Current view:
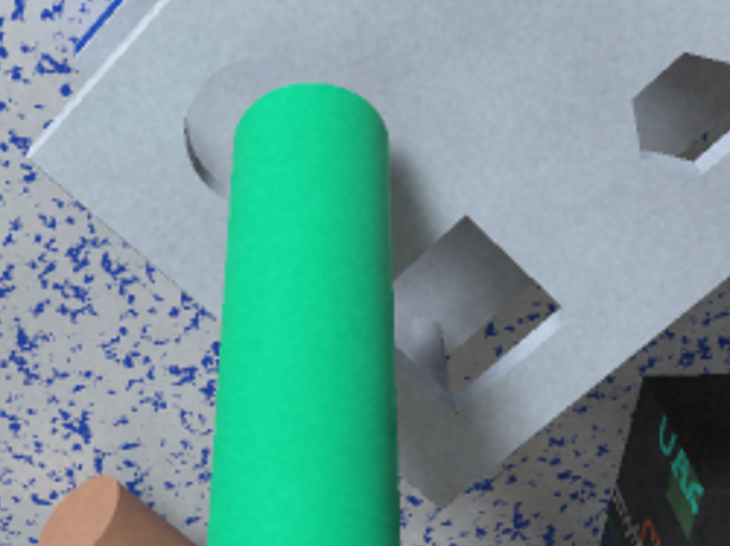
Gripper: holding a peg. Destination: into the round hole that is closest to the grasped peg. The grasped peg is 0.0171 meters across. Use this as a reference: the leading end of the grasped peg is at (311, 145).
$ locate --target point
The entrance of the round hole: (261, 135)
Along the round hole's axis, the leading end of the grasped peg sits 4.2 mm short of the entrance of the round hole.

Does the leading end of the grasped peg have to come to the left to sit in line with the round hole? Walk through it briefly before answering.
Tip at (311, 145), round hole at (261, 135)
Gap along the axis ≈ 4.2 mm
Pushed straight in, it lands at (311, 133)
Its miss has a component of 49.1 px to the right
Scale that way ≈ 8.89 px/mm
Offset = 49.1 / 8.89 = 5.5 mm
So: Yes
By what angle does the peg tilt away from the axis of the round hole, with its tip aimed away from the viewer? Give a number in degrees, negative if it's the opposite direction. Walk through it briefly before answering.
Tip at (311, 145)
50 mm back along its center line: (303, 521)
If it were straight, that would be at (309, 356)
The difference has a component of 185.6 px away from the viewer
At about 10.13 px/mm, that's 185.6 / 10.13 = 18.3 mm
Its tail end leans asin(18.3 / 50) = 21° that way, so its tip points toward the viewer
So: -21
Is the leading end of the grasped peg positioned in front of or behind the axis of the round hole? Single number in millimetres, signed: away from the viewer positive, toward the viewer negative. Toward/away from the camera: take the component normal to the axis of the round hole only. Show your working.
Tip at (311, 145), round hole at (261, 135)
Gap along the axis ≈ 4.2 mm
Pushed straight in, it lands at (311, 133)
Its miss has a component of 4.6 px toward the viewer
Scale that way ≈ 8.65 px/mm
Offset = 4.6 / 8.65 = 0.5 mm
So: -0.5
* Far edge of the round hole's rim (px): (258, 208)
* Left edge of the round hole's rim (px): (184, 131)
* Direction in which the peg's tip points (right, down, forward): [0.04, -0.81, 0.59]
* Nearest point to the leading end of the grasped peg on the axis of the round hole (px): (260, 147)
